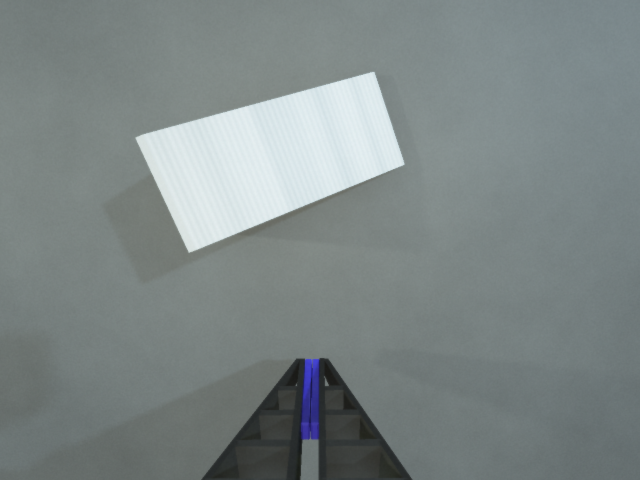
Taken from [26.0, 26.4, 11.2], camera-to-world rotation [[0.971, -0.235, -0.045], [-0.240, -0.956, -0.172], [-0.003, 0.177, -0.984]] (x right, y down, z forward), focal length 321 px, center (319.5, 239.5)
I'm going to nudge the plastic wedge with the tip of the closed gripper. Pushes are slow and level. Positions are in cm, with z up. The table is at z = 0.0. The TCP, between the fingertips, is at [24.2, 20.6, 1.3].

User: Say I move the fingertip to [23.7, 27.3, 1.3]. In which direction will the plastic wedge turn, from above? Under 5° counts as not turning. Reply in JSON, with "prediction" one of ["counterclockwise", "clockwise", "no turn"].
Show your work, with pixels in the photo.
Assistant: The push goes from [312, 365] to [239, 170].
In the photo, it goes mostly up.
The center of mass is at [265, 165].
The push's line passes left of the center of mass.
Pushing up, left of the center of mass, turns it clockwise.
Answer: {"prediction": "clockwise"}
